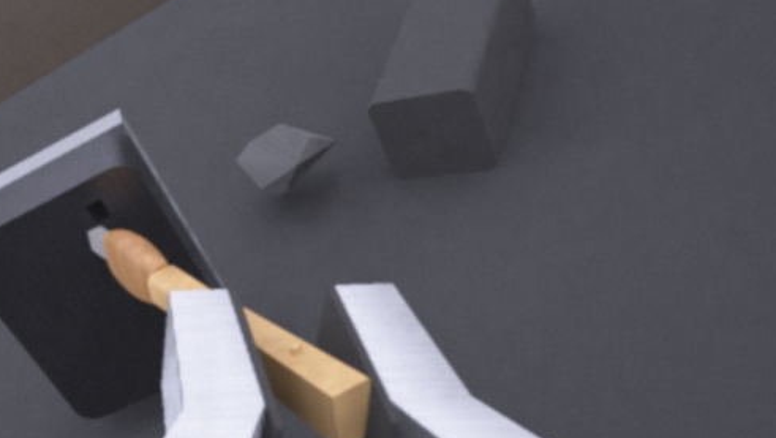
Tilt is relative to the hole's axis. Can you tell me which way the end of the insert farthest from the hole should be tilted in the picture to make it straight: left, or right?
Left
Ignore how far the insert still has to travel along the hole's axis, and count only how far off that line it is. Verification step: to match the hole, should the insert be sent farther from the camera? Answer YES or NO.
NO
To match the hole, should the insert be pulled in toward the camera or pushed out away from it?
Pulled in
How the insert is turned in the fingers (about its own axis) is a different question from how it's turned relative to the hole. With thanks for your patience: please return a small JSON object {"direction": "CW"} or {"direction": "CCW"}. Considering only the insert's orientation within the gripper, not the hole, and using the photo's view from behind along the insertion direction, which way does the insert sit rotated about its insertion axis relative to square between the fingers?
{"direction": "CCW"}
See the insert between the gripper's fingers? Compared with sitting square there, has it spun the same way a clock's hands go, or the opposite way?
It has spun the opposite way to a clock's hands, by 14°.
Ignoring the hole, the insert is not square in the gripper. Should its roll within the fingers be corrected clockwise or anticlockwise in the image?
Clockwise
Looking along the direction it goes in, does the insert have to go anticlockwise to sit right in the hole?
Yes
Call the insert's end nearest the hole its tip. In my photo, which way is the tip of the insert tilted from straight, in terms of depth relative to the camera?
Away from the camera
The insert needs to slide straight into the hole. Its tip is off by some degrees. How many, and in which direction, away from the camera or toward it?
10 degrees, away from the camera.
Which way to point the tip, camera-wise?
Toward the camera.
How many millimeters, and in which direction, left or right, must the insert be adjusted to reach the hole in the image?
1.6 mm, right
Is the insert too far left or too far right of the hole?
left
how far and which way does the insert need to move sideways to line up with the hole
1.6 mm right
